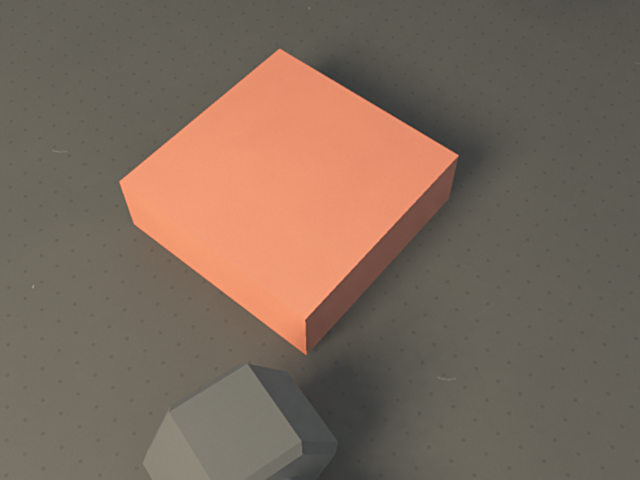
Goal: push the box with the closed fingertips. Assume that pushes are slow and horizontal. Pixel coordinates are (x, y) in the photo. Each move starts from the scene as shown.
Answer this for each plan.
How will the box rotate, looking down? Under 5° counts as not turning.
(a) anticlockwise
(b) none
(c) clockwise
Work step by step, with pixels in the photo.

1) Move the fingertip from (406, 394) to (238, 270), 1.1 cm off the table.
Center of mass: (292, 190)
Looking along the push, its line passes 4.4 cm left of the center of mass.
Pushing on the left turns it clockwise.
Answer: c

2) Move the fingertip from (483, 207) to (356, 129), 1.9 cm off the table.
Center of mass: (292, 190)
Looking along the push, its line passes 4.5 cm right of the center of mass.
Pushing on the right turns it counterclockwise.
Answer: a

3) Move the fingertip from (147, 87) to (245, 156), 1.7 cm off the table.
Center of mass: (292, 190)
The line of the push goes through the center of mass.
That leaves almost no lever to turn it.
Answer: b

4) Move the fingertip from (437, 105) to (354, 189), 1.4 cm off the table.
Center of mass: (292, 190)
Looking along the push, its line passes 2.0 cm left of the center of mass.
Pushing on the left turns it clockwise.
Answer: c

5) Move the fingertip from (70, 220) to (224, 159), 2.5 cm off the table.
Center of mass: (292, 190)
Looking along the push, its line passes 2.3 cm left of the center of mass.
Pushing on the left turns it clockwise.
Answer: c
